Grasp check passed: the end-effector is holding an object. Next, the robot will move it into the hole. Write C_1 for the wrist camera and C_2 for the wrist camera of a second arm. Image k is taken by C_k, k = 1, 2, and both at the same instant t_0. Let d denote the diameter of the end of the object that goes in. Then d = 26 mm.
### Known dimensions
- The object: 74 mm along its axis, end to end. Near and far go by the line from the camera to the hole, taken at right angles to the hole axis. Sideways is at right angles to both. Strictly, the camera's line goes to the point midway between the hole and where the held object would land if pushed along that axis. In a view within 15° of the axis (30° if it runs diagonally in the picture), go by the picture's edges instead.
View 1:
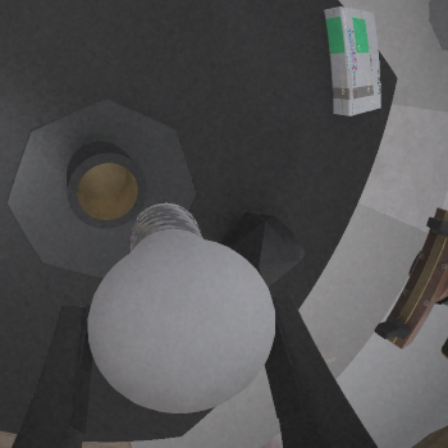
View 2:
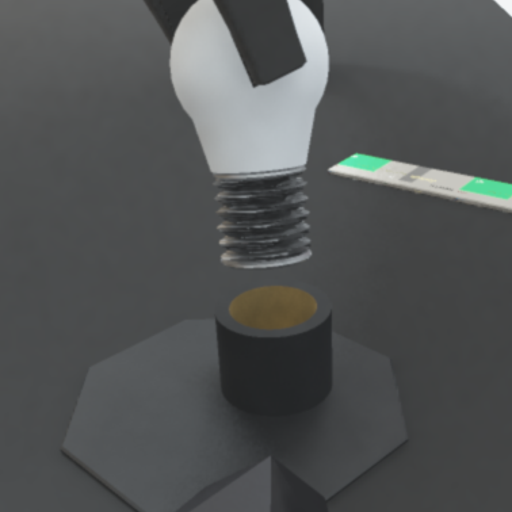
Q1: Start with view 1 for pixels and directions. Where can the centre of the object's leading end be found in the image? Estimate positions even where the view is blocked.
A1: (164, 231)
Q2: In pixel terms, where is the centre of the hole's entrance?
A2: (108, 192)
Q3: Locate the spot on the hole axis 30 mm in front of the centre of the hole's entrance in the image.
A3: (121, 221)
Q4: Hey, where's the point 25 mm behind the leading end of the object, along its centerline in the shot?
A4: (170, 264)
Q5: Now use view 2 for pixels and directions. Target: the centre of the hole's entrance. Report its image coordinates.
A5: (273, 306)
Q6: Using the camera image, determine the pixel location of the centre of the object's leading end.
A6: (266, 260)
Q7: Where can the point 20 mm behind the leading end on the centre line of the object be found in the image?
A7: (260, 188)
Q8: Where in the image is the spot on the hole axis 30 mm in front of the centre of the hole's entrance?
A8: (268, 218)
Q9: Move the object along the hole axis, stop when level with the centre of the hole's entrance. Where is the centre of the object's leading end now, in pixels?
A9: (270, 340)
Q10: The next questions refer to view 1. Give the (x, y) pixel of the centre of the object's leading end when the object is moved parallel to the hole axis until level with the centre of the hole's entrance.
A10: (146, 206)
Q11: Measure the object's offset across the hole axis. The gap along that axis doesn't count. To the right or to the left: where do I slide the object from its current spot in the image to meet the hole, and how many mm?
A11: To the left, 12.0 mm
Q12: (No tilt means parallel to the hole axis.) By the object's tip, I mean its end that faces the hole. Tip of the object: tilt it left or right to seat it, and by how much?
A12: Left by 11°
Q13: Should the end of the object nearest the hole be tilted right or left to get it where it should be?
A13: left
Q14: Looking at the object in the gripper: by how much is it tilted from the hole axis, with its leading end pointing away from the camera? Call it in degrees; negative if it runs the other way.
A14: 10
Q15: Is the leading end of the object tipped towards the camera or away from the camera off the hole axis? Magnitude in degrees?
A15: 10° away
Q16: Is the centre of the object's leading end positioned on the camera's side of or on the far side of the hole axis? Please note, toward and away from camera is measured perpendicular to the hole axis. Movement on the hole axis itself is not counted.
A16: far side
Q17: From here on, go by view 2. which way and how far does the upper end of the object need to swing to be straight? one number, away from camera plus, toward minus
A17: -15°
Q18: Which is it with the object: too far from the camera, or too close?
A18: Too close to the camera, 19.7 mm.
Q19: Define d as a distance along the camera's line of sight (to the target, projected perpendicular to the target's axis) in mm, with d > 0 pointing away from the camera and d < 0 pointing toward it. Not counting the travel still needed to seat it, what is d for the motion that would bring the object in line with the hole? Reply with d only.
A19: 19.7
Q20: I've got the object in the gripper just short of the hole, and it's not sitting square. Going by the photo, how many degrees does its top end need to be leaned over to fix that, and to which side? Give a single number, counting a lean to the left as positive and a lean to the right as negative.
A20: -2°
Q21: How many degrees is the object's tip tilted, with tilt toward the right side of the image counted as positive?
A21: 2°
